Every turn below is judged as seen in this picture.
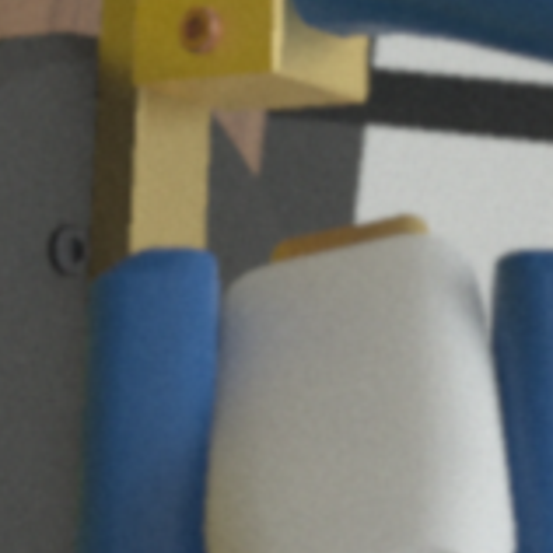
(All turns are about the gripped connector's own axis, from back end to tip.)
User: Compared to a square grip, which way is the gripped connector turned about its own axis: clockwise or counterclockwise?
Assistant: Counterclockwise
